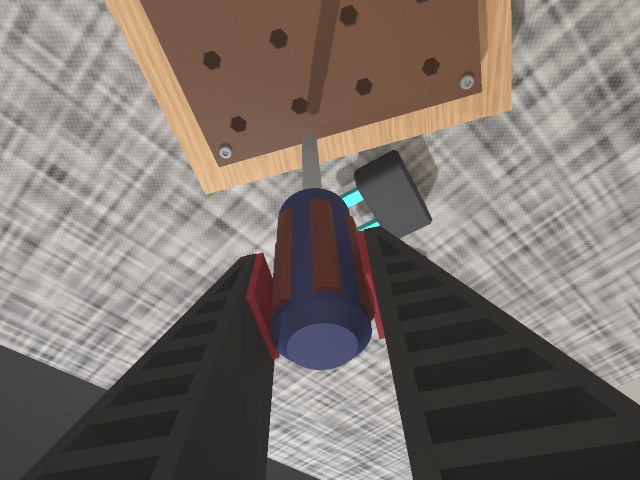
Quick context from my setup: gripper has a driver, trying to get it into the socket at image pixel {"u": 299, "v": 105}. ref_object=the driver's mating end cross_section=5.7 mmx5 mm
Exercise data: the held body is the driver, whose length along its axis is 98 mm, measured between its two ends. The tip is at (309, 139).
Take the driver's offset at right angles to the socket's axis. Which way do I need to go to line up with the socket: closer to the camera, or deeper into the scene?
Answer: Closer to the camera.

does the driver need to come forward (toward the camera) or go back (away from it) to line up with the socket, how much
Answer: forward, 10.2 mm

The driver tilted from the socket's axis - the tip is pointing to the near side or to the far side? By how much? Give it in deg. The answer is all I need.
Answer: Far side, 0.1°

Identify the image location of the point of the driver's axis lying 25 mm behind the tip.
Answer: (311, 169)

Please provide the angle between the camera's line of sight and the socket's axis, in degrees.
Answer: 18.0°

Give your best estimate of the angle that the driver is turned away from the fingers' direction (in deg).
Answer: 6.9°

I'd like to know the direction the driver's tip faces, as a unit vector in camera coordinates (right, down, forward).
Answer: [-0.04, -0.59, 0.81]

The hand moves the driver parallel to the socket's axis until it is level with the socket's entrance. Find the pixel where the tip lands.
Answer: (308, 131)

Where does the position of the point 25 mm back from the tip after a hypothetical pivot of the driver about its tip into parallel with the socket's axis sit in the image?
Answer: (310, 169)
